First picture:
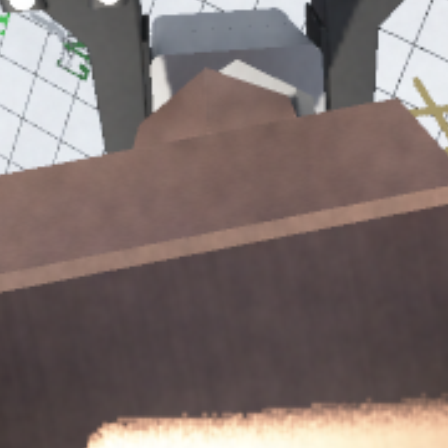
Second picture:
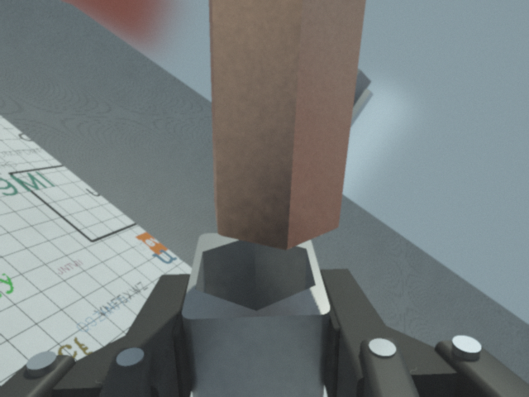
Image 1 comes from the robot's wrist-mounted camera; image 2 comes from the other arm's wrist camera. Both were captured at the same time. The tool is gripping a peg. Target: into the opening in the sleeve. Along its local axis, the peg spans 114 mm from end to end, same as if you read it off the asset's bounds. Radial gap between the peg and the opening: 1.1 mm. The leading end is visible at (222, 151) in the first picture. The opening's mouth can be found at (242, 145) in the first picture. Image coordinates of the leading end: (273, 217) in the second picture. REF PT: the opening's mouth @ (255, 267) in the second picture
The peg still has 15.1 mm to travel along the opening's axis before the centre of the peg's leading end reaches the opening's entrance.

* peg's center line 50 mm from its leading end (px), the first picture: (228, 240)
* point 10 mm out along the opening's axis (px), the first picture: (246, 158)
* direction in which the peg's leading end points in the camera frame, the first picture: [-0.06, -0.12, 0.99]
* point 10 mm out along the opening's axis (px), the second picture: (254, 231)
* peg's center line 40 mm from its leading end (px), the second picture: (281, 22)
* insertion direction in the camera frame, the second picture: [0.01, 0.91, 0.41]
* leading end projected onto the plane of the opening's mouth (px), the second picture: (273, 273)
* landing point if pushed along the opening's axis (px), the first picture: (217, 132)

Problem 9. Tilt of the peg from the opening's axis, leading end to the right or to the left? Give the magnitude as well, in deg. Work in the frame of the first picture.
right, 2°

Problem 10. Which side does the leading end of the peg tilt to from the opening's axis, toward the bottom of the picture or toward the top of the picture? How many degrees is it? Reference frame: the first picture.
0°

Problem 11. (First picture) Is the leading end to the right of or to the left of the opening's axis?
left

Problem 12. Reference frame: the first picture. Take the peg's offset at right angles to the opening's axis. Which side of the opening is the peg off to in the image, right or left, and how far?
Left, 4 mm

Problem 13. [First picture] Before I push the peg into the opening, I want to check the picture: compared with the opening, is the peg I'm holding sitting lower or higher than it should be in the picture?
higher

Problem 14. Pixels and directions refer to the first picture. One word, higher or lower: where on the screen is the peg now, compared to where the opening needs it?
higher

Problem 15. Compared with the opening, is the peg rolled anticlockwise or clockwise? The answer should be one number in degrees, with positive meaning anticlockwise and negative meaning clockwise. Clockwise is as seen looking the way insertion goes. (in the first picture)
+7

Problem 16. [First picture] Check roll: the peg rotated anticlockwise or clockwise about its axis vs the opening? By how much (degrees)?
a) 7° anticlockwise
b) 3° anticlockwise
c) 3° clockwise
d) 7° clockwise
a
